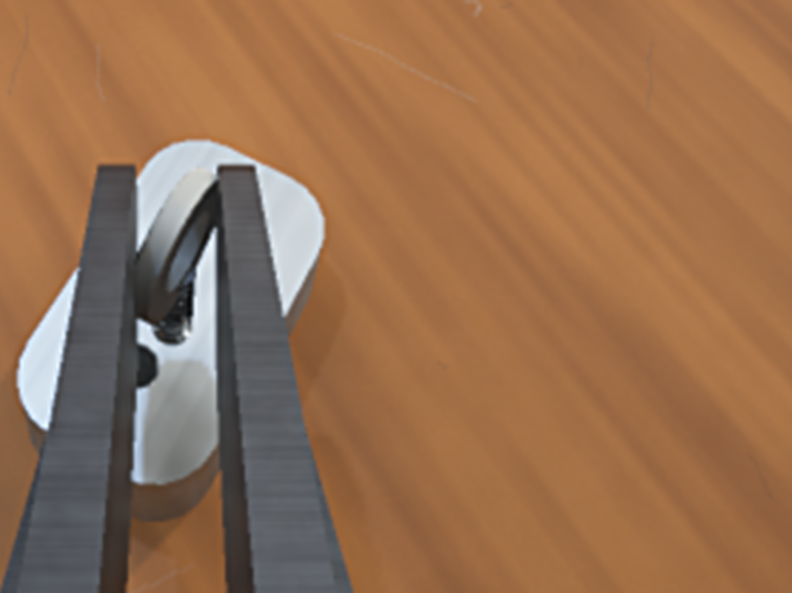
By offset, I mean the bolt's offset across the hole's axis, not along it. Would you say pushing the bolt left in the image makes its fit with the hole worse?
No
